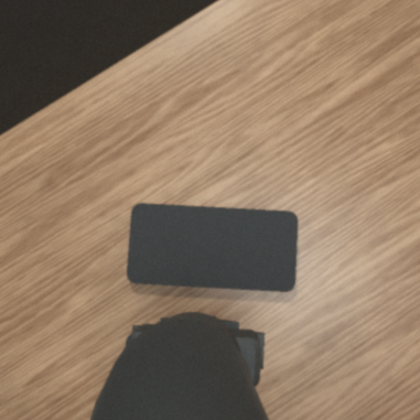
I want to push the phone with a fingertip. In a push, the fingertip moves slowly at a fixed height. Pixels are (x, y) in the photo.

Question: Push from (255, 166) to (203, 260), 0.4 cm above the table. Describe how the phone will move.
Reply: It slides along with almost no turn.
